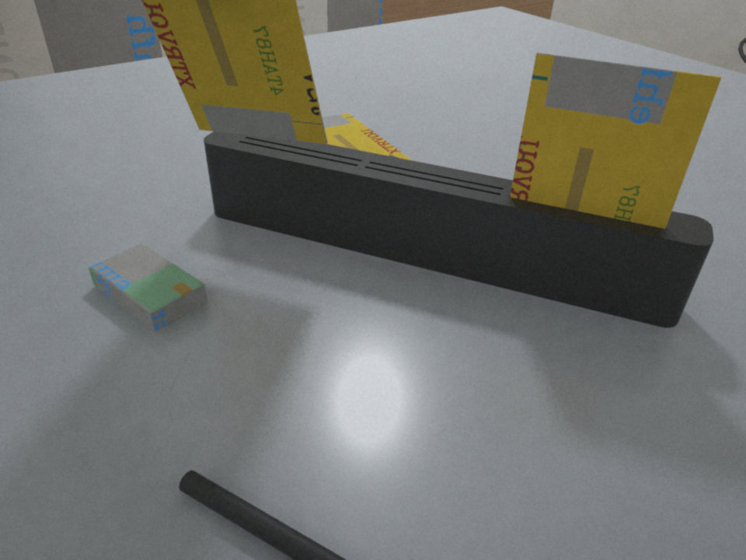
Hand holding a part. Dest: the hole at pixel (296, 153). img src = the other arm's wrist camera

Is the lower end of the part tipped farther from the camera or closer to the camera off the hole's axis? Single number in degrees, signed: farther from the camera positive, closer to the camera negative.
17
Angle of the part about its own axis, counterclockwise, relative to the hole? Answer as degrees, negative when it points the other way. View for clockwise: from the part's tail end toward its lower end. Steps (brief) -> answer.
Across its lower end, its midline runs from x=203, y=129 to x=323, y=143
Matched to the hole, that would run from x=205, y=125 to x=321, y=147
So it's rolled about 6° counterclockwise
Final answer: 6
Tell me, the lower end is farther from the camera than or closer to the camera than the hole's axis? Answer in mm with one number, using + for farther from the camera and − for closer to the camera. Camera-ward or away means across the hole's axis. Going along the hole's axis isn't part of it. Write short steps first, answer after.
Lower end at x=261, y=136, hole at x=296, y=153
Gap along the axis ≈ 11.2 mm
Pushed straight in, it lands at x=264, y=162
Its miss has a component of 8.6 px closer to the camera
Scale that way ≈ 1.06 px/mm
Offset = 8.6 / 1.06 = 8.1 mm
Final answer: -8.1
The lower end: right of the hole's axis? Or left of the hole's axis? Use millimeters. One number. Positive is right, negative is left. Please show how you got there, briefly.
Lower end at x=261, y=136, hole at x=296, y=153
Gap along the axis ≈ 11.2 mm
Pushed straight in, it lands at x=264, y=162
Its miss has a component of 33.2 px left
Scale that way ≈ 2.49 px/mm
Offset = 33.2 / 2.49 = 13.3 mm
Final answer: -13.3
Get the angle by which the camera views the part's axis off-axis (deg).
51
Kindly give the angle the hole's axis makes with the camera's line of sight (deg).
66
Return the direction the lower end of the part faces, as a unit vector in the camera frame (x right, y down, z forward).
[0.11, 0.57, 0.81]
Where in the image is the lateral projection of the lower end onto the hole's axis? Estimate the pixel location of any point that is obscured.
x=295, y=127
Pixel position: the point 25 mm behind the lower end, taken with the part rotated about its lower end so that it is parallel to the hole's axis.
x=256, y=71
